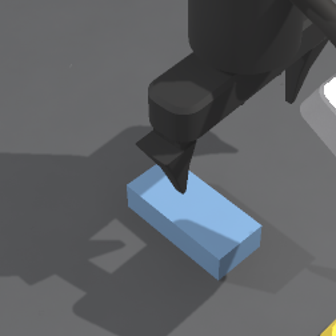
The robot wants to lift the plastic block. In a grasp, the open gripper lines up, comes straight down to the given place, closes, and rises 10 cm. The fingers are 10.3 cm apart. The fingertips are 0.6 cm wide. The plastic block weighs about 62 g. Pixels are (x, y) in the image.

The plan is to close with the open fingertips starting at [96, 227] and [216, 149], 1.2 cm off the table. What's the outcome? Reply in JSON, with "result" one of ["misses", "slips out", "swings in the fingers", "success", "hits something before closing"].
{"result": "success"}
